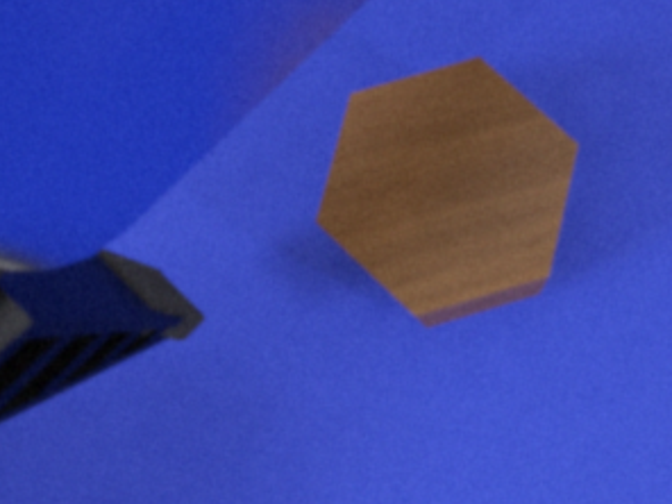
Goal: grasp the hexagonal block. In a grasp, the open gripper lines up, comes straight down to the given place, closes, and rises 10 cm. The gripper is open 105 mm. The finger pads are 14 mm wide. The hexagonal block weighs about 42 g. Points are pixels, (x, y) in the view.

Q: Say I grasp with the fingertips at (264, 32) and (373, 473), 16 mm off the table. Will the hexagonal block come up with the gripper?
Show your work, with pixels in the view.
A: Way in: clear.
The fingers overlap it by 17 mm from their tips.
They meet a corner or a slope.
That's too steep for friction to hold.
Answer: No
